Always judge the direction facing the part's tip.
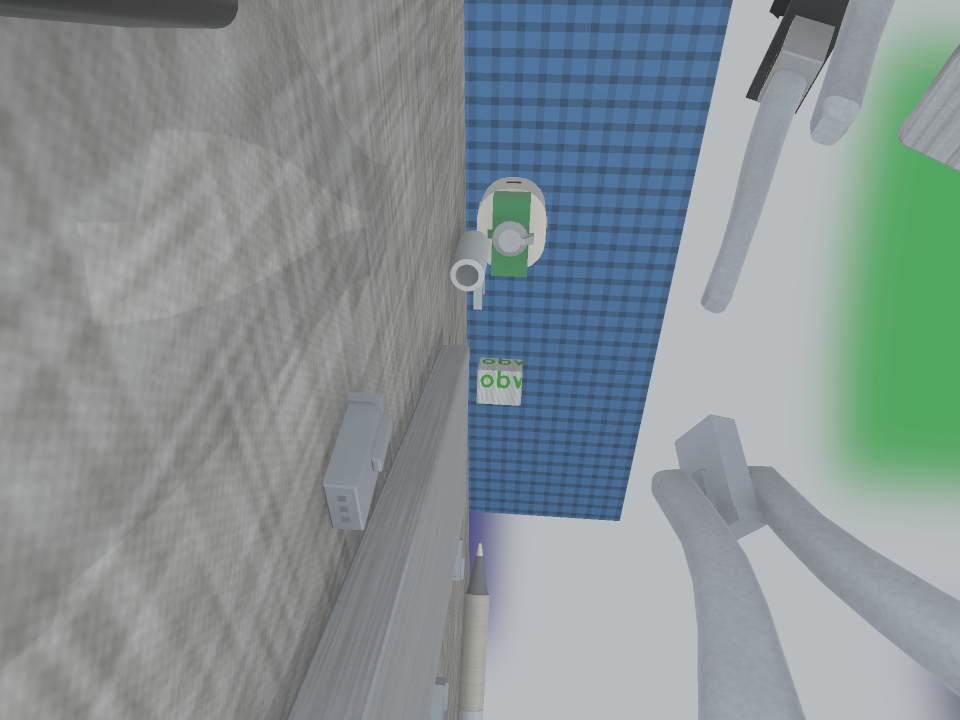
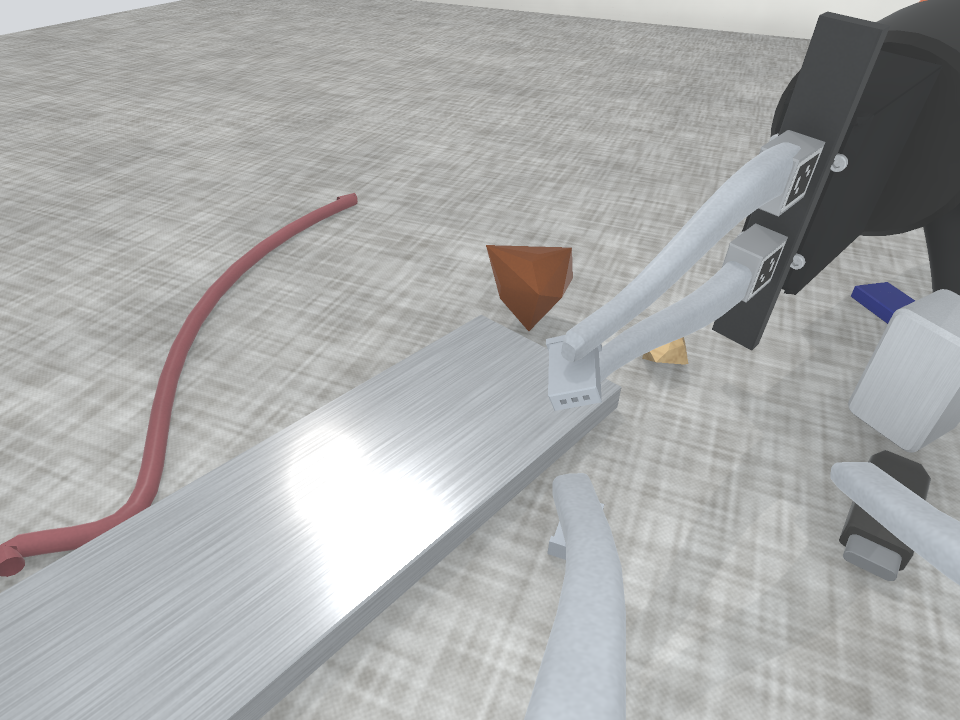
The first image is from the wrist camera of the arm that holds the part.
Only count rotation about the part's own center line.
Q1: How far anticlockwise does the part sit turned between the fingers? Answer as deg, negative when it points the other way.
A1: +22

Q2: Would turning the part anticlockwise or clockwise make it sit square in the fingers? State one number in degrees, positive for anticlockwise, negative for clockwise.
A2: -22
